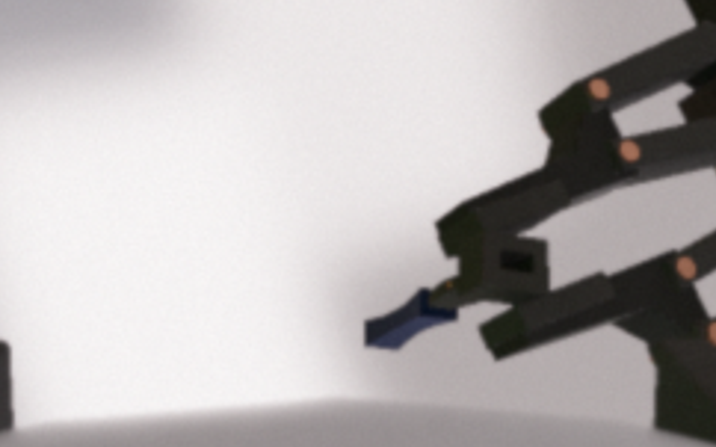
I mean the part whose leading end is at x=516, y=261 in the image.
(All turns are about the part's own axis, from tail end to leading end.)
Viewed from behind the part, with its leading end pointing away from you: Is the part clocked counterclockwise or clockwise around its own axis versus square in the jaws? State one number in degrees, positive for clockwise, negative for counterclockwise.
-26
